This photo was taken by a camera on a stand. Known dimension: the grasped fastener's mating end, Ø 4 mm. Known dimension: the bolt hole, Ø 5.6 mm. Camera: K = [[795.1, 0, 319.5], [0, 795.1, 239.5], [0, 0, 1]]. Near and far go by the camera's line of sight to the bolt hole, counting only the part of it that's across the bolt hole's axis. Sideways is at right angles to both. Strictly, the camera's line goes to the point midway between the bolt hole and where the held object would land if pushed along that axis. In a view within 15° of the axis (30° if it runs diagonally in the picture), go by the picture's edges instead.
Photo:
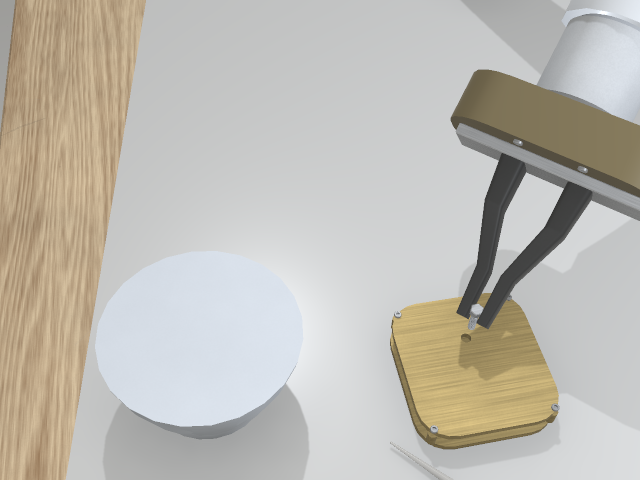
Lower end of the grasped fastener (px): [471, 326]
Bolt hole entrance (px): [466, 338]
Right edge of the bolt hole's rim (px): [471, 339]
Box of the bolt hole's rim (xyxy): [460, 333, 471, 342]
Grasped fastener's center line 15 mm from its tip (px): [475, 314]
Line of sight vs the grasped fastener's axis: 28 degrees
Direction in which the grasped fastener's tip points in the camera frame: [0.01, 0.54, 0.84]
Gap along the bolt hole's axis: 6.8 mm
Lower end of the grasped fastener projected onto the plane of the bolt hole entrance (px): [469, 333]
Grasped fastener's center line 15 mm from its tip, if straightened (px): [476, 311]
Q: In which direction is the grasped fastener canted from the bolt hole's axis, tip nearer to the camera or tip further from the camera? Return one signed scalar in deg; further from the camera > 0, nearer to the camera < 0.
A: 7
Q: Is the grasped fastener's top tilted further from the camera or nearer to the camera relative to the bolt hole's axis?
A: Nearer
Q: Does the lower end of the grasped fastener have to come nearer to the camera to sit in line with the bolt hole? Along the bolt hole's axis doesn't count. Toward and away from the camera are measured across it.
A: Yes
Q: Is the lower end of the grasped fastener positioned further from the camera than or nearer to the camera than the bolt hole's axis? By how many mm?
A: 3.2 mm further
